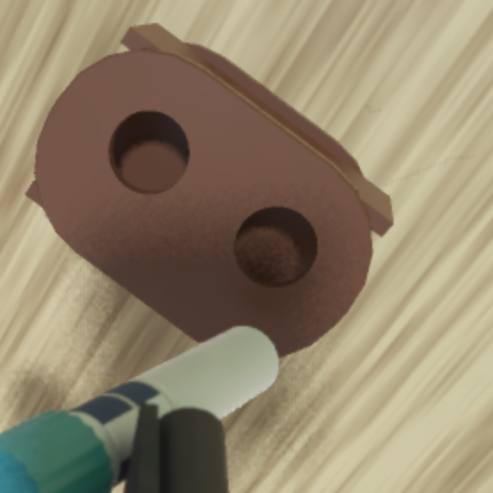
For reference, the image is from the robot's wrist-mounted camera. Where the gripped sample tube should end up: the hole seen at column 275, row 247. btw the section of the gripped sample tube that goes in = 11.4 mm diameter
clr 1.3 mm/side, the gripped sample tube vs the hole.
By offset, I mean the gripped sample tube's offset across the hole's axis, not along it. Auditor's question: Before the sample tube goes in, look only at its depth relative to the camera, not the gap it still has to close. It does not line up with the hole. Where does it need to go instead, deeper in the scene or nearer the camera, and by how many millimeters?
Nearer the camera, 15 mm
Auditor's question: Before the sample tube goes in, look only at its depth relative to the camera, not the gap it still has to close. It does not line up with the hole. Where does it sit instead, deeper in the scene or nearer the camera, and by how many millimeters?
Deeper in the scene, 15 mm
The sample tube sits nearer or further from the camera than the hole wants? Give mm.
Further, 15 mm.
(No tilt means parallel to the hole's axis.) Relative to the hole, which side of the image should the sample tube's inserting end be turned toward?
Left
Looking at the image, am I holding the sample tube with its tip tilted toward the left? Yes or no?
No
